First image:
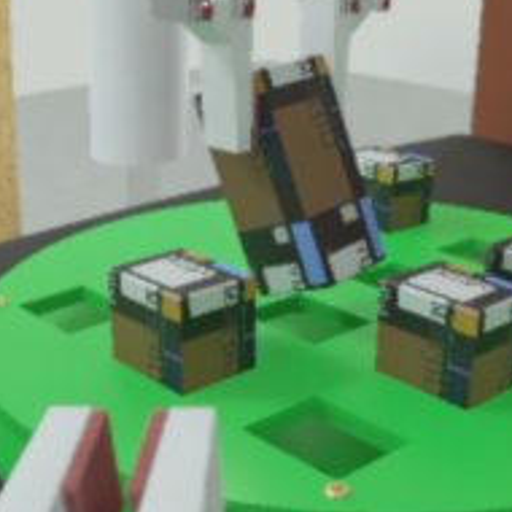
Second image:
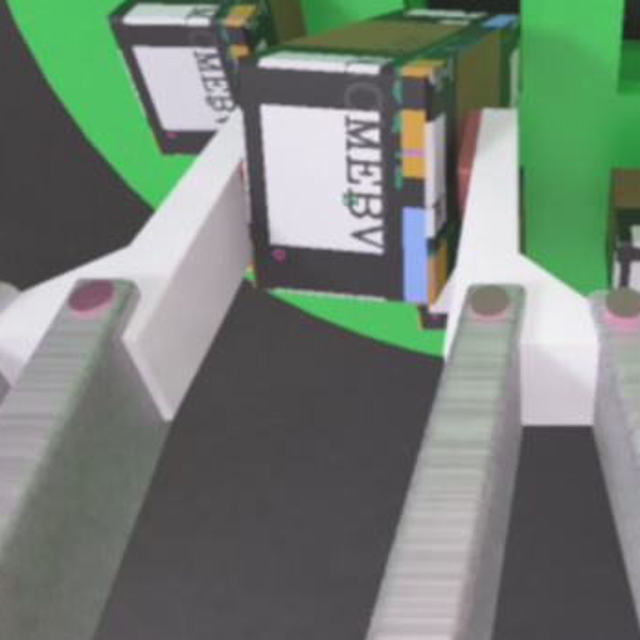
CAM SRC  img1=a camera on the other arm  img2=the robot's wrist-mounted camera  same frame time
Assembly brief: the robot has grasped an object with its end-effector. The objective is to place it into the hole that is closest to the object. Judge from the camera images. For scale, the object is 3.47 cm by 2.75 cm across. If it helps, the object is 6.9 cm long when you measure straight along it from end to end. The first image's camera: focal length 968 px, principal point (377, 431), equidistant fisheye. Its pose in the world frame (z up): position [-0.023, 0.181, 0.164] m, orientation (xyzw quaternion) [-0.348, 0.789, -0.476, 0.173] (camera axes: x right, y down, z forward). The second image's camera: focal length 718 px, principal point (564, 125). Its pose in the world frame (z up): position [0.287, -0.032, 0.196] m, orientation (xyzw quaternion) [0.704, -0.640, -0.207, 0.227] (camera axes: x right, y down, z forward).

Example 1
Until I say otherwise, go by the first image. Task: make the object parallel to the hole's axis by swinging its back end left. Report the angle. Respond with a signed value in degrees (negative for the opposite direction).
-20
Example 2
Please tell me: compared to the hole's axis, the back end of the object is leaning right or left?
Left
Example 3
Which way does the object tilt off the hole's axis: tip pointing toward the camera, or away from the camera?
Toward
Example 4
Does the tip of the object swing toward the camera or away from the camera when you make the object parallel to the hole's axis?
Away
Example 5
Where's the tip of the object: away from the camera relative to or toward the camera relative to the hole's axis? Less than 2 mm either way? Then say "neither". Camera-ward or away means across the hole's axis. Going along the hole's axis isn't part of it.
Toward
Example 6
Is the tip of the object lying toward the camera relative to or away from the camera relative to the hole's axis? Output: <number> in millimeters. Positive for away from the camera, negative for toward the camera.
-4
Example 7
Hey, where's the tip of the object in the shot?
(322, 278)
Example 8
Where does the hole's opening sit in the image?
(306, 317)
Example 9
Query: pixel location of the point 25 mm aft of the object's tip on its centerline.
(298, 205)
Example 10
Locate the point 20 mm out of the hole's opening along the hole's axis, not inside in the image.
(308, 260)
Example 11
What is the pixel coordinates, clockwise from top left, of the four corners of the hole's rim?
(239, 313), (299, 292), (374, 322), (314, 345)
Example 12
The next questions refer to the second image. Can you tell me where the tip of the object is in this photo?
(459, 87)
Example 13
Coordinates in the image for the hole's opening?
(464, 31)
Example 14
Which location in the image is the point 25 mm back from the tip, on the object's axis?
(428, 112)
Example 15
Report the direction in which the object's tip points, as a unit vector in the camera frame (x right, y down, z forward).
[0.11, -0.25, 0.96]
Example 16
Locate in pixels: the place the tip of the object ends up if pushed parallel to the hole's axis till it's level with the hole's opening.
(466, 53)
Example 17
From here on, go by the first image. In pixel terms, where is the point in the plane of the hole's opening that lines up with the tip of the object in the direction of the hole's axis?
(320, 322)
